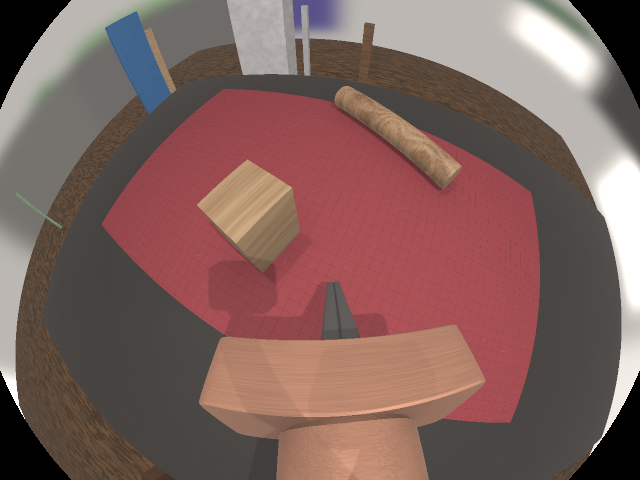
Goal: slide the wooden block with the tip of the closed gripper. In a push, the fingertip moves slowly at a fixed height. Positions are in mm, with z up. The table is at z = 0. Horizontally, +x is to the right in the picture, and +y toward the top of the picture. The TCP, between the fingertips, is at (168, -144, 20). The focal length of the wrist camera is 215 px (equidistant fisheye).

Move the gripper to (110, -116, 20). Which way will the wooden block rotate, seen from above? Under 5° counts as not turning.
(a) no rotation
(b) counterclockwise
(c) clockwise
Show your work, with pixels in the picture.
The push goes from (333, 285) to (258, 249).
In the picture, it goes mostly left.
The center of mass is at (254, 219). Projected to the push's height, it's at (258, 226).
The push's line passes below the center of mass.
Pushing left, below the center of mass, turns it clockwise.
Answer: c

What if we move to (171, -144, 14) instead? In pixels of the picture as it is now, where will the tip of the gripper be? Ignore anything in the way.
(336, 286)
